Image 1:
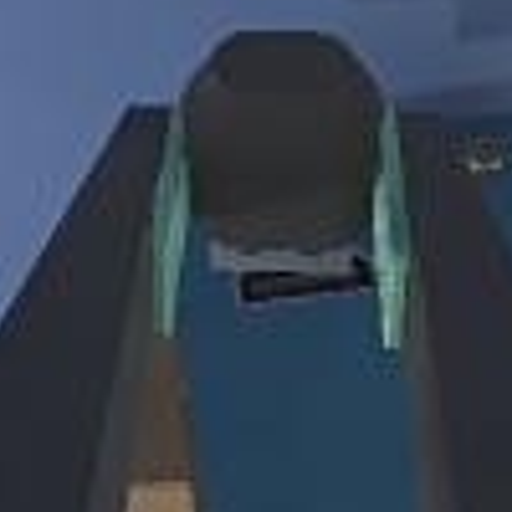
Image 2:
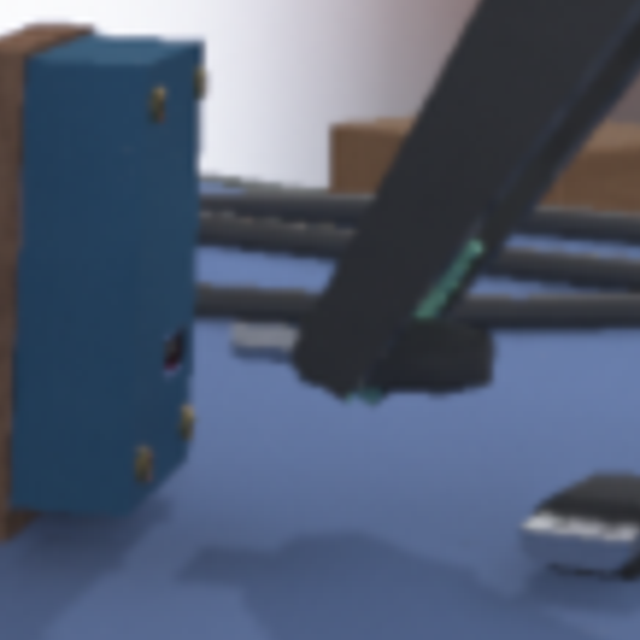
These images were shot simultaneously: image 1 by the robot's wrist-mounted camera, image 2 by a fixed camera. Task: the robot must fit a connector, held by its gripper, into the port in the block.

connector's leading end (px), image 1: (280, 253)
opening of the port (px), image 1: (304, 275)
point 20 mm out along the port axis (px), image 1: (303, 177)
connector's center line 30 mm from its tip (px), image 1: (282, 84)
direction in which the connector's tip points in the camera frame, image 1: [0.07, 0.58, 0.81]
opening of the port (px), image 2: (174, 351)
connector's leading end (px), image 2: (239, 342)
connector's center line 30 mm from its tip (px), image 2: (465, 358)
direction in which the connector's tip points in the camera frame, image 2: [-0.98, -0.06, 0.21]
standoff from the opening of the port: 8 mm
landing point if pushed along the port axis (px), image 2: (178, 338)
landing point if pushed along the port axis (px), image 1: (282, 290)
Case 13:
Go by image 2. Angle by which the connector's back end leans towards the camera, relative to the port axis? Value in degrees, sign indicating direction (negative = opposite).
1.3
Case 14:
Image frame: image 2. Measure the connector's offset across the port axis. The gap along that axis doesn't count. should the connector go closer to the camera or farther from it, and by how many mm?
closer to the camera, 2 mm
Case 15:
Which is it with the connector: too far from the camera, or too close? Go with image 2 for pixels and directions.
Too far from the camera, 2 mm.
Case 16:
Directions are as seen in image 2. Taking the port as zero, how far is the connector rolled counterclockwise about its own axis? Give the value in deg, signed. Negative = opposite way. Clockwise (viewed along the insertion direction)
-10.6
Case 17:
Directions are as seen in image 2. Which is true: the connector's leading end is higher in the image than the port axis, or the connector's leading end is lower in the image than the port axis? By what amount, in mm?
higher, 2 mm
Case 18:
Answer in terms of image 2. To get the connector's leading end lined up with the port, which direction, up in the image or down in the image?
down
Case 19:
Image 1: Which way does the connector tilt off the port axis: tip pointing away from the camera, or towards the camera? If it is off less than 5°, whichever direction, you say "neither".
neither
